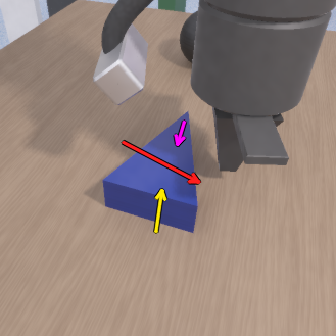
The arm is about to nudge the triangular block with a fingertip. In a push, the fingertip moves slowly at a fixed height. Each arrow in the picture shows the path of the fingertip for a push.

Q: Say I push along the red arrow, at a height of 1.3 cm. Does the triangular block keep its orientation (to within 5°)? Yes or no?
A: No
